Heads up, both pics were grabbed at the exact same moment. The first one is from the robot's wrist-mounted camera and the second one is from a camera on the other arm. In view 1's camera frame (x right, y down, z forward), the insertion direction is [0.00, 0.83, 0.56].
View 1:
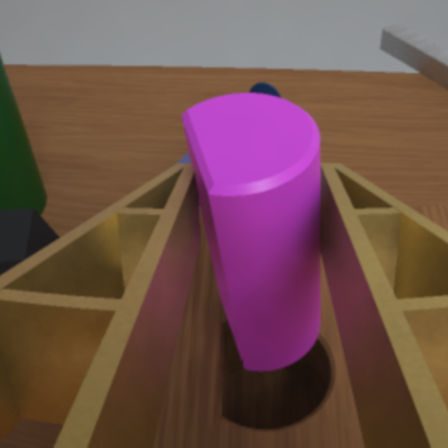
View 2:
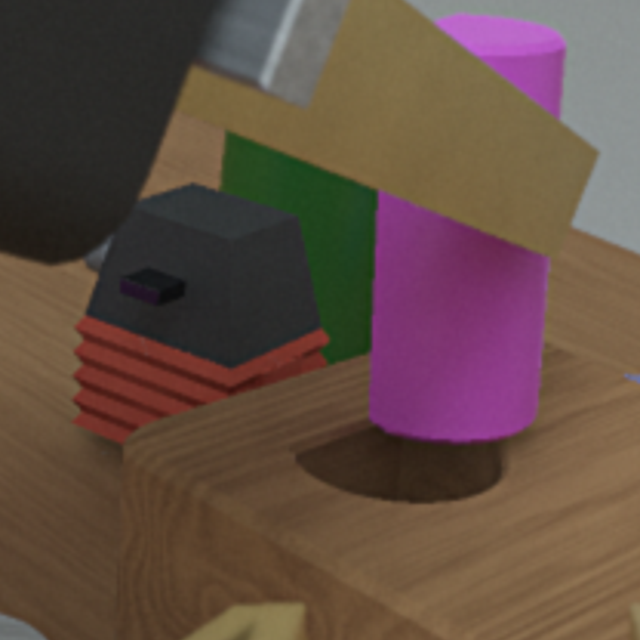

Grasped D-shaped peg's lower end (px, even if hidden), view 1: (263, 324)
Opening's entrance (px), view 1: (264, 368)
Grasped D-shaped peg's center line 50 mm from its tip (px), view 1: (242, 173)
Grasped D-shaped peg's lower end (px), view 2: (446, 413)
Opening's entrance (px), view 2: (399, 451)
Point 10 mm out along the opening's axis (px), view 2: (406, 390)
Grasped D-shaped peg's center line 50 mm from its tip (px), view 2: (466, 90)
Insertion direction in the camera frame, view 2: [-0.12, 0.91, 0.41]
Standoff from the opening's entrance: 3.4 mm
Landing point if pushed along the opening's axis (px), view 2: (444, 432)
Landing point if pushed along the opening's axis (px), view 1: (263, 331)
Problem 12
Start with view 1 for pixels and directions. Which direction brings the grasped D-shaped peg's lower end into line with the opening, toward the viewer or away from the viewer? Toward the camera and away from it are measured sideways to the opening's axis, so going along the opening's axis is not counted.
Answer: Toward
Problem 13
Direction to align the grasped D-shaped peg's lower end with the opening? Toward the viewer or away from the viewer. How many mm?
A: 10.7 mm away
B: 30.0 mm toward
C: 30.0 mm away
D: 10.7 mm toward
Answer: D
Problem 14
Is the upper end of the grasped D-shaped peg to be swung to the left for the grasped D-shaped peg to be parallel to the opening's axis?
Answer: No
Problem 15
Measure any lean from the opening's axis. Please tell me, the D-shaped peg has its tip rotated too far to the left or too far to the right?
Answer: Too far to the right.
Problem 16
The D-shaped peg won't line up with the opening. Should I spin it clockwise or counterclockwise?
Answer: Spin it 17° clockwise.
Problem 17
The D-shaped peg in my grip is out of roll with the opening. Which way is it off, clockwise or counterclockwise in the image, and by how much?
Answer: Counterclockwise, by 17°.
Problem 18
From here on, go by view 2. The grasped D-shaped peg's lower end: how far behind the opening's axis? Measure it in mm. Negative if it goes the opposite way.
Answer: 8.4
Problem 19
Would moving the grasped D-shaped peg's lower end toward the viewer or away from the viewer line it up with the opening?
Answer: Toward
